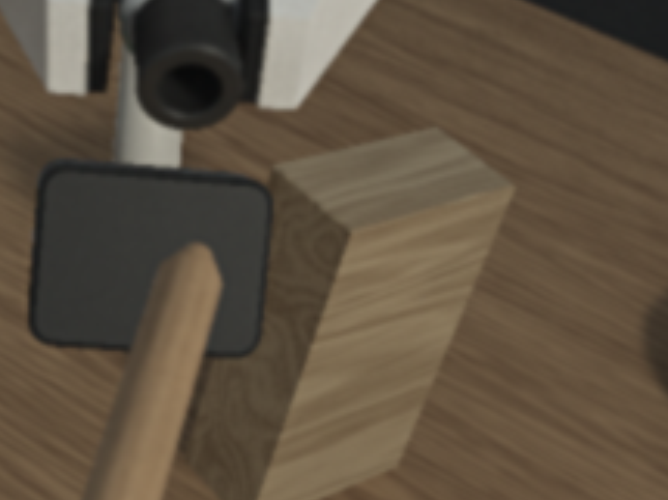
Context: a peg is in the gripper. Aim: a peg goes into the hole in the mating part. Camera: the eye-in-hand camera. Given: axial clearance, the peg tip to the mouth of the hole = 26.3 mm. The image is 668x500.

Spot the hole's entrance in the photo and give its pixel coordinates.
(189, 90)

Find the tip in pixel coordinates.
(197, 252)

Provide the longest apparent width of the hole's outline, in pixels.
64 px

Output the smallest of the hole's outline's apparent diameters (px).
51 px

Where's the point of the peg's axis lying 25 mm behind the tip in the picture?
(130, 470)

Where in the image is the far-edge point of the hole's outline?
(192, 116)

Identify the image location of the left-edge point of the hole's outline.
(157, 94)

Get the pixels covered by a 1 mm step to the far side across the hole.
7.5

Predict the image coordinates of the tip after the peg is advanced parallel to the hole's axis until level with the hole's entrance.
(181, 81)

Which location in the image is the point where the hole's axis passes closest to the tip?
(207, 262)

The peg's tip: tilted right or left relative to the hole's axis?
right

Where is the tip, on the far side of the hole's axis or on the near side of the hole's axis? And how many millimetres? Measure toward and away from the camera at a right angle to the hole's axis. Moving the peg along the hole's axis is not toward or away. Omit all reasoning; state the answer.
near side, 1 mm

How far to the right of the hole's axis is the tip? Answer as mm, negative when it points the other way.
-1
